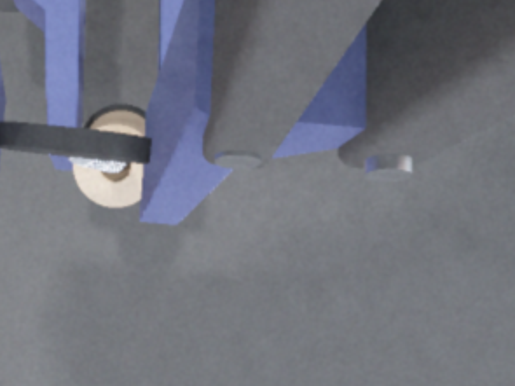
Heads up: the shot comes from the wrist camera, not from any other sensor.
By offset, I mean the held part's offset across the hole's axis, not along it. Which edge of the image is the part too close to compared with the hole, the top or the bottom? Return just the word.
top

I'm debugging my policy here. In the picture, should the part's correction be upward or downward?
Downward

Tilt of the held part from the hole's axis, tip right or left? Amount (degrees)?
Right, 5°

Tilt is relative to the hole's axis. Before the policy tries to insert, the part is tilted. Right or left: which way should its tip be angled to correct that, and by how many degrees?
Left, 5 degrees

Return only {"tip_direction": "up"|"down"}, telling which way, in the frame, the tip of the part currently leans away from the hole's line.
{"tip_direction": "down"}

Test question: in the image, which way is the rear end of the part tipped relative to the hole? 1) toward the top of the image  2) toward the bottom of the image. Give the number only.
1

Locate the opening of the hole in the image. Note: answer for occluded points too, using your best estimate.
(115, 166)

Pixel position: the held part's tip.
(113, 157)

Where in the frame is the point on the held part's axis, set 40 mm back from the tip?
(75, 144)

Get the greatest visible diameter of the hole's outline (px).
31 px

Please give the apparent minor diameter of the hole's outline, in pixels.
30 px

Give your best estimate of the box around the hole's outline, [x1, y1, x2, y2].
[99, 151, 130, 181]

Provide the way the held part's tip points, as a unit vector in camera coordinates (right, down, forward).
[0.15, -0.05, 0.99]

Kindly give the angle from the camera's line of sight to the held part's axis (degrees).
9°

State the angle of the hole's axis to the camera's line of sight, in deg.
11°

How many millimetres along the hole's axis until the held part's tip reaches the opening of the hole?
Unclear when looking along the axis: about 7 to 24 mm. A look from the side would help.

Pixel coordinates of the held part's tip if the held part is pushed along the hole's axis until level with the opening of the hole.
(117, 147)

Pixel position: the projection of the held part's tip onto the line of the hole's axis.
(111, 178)

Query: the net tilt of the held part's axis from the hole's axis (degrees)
14°
